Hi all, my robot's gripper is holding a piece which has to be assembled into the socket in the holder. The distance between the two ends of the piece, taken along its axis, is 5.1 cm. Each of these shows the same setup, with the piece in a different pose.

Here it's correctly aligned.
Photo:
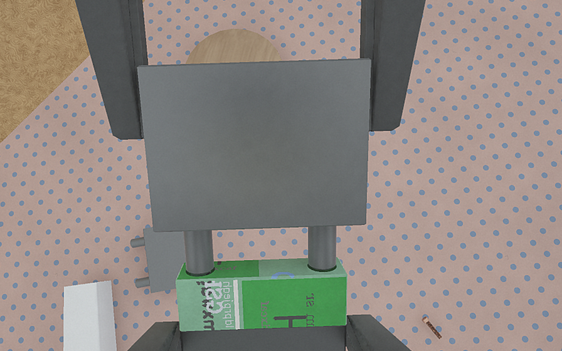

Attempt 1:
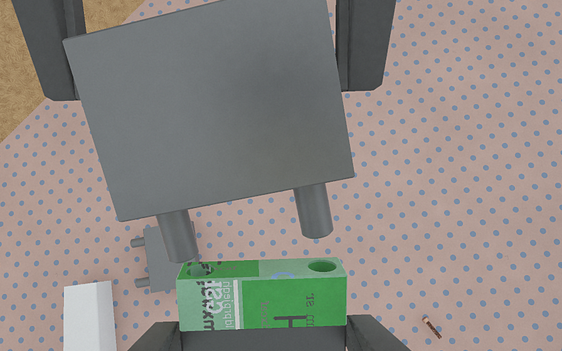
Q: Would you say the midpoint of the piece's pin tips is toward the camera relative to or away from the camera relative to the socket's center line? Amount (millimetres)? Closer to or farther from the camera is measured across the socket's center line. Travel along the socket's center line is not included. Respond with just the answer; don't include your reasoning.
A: toward, 9.4 mm

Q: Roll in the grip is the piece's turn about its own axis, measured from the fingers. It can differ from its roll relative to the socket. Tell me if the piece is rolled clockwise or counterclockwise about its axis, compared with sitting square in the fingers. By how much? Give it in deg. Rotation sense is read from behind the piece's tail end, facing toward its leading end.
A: 0°

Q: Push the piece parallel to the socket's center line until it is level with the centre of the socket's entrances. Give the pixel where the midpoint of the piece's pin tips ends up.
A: (251, 285)

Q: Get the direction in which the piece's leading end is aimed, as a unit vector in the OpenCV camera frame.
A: [0.21, 0.95, 0.22]

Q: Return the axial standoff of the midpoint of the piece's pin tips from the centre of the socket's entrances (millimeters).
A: 10.1 mm

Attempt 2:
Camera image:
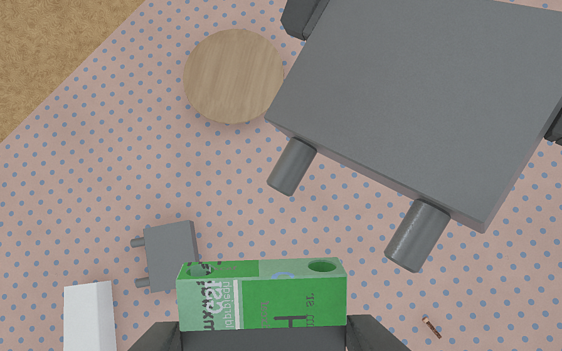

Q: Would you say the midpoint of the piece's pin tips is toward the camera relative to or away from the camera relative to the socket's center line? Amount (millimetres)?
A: toward, 12.4 mm

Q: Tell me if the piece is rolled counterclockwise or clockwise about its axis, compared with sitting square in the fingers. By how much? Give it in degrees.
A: clockwise, 12°

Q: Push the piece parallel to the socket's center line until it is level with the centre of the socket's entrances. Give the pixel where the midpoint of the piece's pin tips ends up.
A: (331, 291)

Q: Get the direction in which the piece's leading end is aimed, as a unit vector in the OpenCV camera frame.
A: [-0.49, 0.87, 0.05]

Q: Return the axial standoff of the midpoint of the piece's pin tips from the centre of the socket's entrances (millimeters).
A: 16.4 mm

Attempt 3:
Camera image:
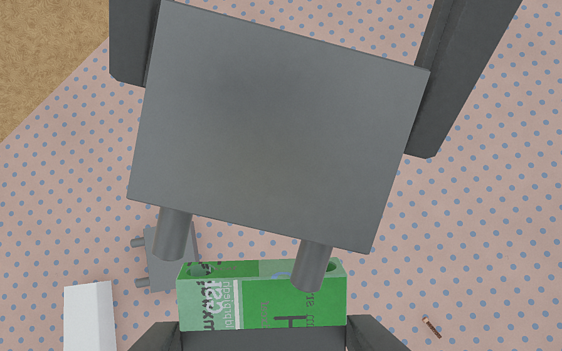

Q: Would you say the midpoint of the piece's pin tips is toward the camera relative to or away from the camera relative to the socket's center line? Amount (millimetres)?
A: toward, 12.3 mm

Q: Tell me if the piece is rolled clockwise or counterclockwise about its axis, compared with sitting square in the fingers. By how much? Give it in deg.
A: 0°

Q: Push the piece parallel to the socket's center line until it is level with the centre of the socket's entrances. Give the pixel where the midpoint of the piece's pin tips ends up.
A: (237, 292)

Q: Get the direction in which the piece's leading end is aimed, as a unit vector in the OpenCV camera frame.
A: [-0.24, 0.95, 0.21]

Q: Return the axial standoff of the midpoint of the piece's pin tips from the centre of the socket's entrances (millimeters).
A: 5.4 mm

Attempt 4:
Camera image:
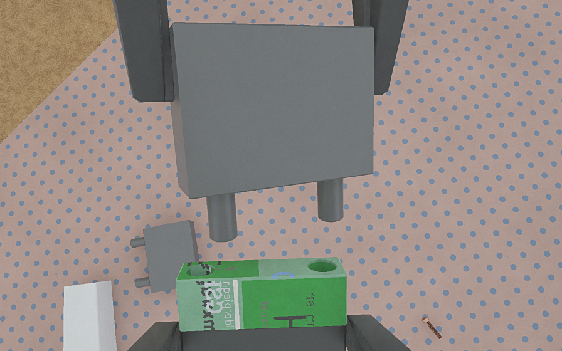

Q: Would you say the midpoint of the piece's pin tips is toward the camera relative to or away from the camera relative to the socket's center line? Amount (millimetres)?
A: away, 6.3 mm

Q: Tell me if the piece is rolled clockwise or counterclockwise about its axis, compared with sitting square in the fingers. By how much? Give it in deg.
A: 0°

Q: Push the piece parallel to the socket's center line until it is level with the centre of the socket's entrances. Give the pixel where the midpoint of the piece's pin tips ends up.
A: (280, 257)

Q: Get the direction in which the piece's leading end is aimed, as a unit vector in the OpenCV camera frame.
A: [0.05, 0.98, 0.20]

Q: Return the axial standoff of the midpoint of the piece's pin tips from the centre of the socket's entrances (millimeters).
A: 8.7 mm

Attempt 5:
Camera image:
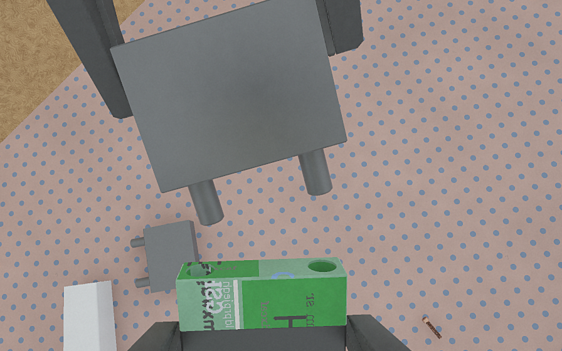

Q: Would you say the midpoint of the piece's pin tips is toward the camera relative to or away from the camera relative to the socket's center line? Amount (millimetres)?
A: away, 11.8 mm

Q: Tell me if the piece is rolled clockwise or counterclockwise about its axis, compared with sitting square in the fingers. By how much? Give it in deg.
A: counterclockwise, 11°

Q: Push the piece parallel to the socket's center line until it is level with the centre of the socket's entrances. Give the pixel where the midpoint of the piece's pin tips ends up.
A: (267, 250)

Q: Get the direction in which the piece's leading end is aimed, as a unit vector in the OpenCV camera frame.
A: [0.27, 0.94, 0.22]

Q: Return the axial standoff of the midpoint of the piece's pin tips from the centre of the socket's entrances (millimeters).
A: 13.3 mm

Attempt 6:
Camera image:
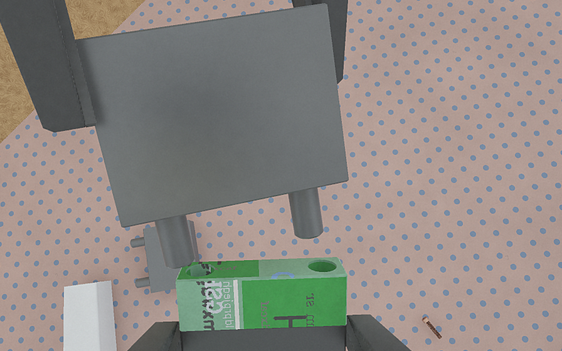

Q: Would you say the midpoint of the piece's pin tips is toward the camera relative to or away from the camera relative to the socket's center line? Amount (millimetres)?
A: toward, 5.8 mm

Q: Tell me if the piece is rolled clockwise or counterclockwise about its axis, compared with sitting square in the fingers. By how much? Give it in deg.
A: clockwise, 20°

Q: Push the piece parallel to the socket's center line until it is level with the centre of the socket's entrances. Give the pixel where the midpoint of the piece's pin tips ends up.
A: (247, 278)

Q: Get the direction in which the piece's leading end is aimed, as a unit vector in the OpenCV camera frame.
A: [0.17, 0.96, 0.21]

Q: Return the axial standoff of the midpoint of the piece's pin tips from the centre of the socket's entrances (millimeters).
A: 8.0 mm

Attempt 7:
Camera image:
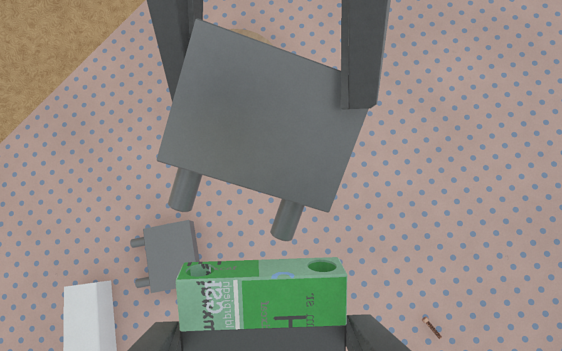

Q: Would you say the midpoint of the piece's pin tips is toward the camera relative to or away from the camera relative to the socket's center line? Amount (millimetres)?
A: away, 17.2 mm

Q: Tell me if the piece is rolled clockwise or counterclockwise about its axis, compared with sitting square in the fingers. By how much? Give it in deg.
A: counterclockwise, 27°

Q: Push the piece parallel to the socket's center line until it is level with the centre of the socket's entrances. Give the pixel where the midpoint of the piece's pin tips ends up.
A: (232, 244)

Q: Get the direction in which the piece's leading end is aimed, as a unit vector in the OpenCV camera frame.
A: [-0.31, 0.93, 0.19]

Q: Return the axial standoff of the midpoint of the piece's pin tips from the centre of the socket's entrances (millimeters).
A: 7.2 mm
